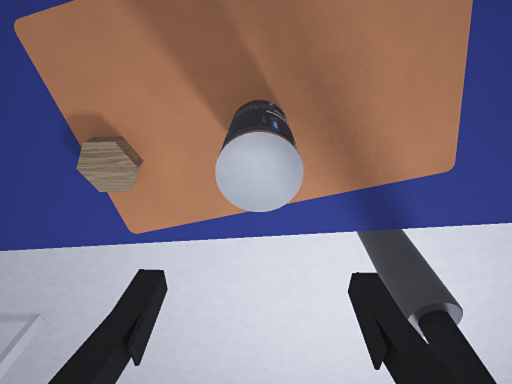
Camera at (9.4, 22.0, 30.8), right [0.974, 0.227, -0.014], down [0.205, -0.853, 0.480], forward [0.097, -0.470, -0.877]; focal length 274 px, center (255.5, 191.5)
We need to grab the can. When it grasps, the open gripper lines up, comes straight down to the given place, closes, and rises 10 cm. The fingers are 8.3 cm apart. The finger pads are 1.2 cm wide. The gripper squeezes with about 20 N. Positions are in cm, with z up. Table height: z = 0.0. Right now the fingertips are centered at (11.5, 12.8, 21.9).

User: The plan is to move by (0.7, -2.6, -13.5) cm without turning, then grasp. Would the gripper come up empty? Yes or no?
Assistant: Yes

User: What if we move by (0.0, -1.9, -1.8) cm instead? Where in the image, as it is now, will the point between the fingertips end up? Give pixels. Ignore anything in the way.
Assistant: (249, 279)

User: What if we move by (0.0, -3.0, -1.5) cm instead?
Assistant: (245, 298)
